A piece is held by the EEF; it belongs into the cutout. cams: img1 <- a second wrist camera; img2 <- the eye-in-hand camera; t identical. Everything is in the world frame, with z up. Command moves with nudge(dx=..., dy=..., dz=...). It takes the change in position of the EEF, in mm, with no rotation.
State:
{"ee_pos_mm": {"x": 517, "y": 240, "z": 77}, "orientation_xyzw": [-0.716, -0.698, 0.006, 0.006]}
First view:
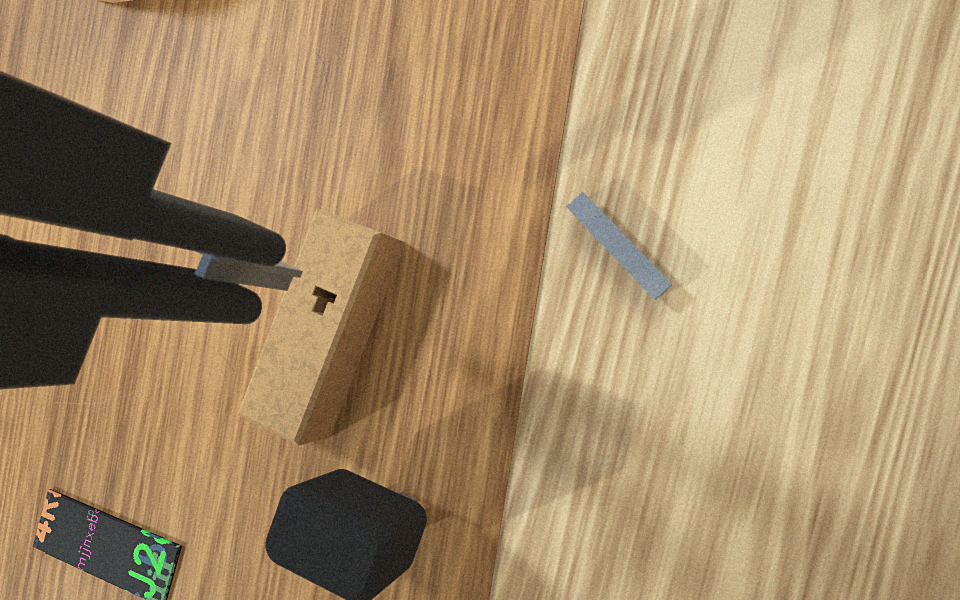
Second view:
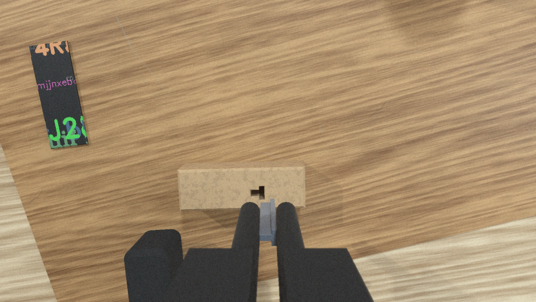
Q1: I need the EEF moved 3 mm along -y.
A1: nudge(dx=0, dy=-3, dz=0)
